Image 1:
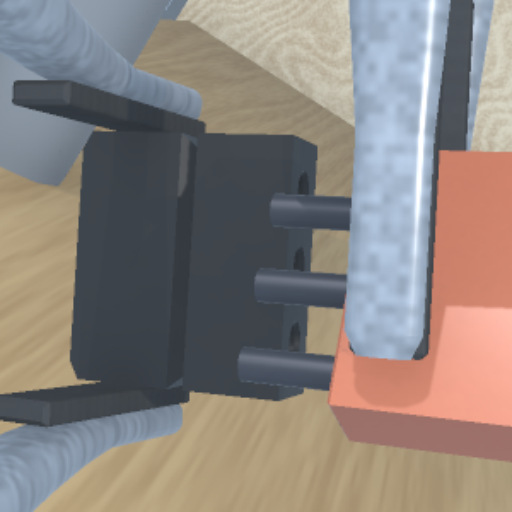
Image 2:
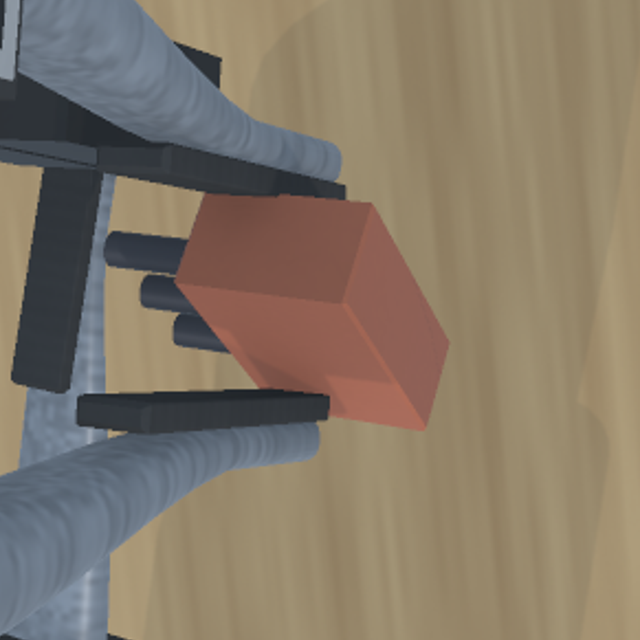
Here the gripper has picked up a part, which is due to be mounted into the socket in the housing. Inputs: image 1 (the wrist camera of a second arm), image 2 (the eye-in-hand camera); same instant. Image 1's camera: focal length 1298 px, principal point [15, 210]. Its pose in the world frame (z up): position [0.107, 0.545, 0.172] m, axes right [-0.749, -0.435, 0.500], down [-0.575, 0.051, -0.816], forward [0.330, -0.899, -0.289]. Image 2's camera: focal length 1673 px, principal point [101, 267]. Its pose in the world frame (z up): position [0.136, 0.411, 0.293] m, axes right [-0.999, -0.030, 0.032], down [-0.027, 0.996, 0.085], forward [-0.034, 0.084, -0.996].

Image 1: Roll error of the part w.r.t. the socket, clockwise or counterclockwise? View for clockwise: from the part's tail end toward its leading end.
Clockwise
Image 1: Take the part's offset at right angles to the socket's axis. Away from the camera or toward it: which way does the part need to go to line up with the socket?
away
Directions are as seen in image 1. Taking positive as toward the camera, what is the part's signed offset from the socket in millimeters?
+17 mm
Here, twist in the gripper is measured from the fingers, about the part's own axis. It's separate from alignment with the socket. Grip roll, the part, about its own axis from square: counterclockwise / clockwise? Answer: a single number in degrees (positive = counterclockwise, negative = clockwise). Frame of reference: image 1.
-25
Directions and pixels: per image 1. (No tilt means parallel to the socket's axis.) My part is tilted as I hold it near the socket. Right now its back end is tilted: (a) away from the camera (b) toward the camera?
b
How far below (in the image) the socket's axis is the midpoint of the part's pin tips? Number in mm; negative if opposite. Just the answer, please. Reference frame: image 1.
2
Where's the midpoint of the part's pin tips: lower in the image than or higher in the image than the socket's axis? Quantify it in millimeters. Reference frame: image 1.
2 mm lower
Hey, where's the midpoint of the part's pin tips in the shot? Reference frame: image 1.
[259, 285]
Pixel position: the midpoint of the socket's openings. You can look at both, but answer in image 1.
[298, 268]
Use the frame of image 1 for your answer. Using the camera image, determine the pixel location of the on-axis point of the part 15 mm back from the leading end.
[423, 297]
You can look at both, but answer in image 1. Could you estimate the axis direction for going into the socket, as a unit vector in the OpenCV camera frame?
[-0.90, -0.05, 0.43]
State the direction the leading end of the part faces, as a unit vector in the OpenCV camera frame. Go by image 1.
[-0.88, -0.05, 0.47]
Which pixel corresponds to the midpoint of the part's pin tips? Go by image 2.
[147, 290]
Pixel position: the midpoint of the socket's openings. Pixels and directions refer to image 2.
[149, 96]
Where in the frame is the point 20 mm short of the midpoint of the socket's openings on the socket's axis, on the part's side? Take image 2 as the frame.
[357, 99]
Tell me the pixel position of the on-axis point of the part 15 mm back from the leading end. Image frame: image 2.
[299, 310]
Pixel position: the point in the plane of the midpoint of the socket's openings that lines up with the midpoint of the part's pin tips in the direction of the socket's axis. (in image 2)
[143, 290]
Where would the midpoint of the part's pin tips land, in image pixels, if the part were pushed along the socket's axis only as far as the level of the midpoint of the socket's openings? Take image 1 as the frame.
[255, 284]
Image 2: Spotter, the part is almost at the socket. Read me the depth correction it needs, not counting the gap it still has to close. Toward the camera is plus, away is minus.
+1 mm
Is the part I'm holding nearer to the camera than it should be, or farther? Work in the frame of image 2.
It's farther than it should be.
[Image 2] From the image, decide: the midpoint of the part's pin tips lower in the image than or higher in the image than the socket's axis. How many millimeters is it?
18 mm lower
